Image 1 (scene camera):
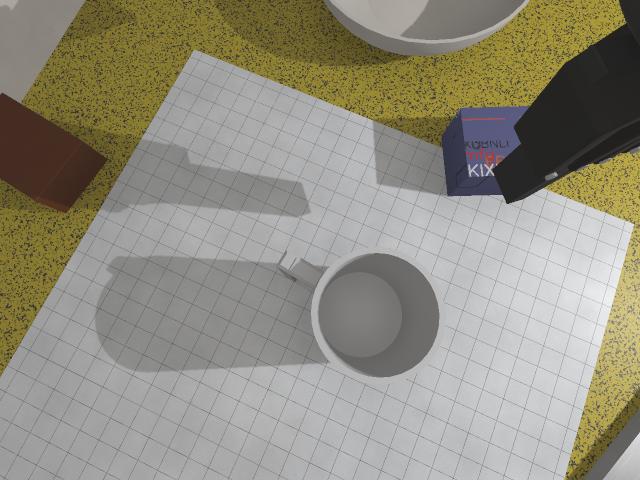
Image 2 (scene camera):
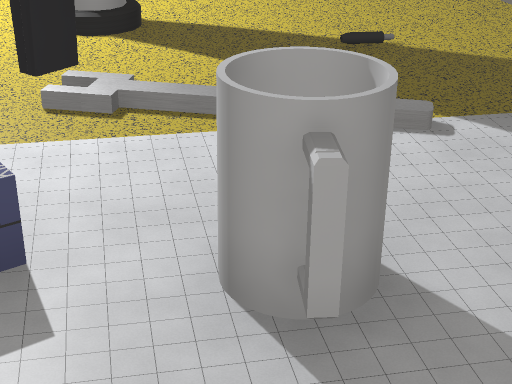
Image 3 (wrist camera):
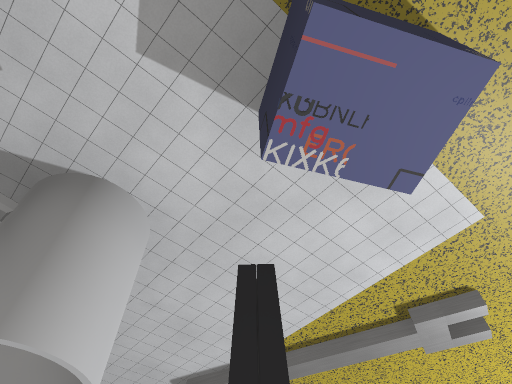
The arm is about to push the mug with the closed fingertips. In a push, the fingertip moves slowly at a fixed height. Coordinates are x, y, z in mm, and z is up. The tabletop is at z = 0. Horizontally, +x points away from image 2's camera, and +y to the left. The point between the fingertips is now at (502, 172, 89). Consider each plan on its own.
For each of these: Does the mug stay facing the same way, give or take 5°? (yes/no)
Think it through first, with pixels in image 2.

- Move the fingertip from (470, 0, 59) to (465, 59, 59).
Center of mass: (303, 197)
Path: (454, 163) to (311, 166)
Looking along the push, its line passes 7 mm left of the center of mass.
Pushing on the left turns it clockwise.
Answer: no

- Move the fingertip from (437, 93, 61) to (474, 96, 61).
Center of mass: (303, 197)
Path: (226, 190) to (222, 152)
Looking along the push, its line passes 34 mm left of the center of mass.
Pushing on the left turns it clockwise.
Answer: no

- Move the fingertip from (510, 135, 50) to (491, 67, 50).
Center of mass: (303, 197)
Path: (142, 145) to (290, 162)
Looking along the push, its line passes 16 mm left of the center of mass.
Pushing on the left turns it clockwise.
Answer: no
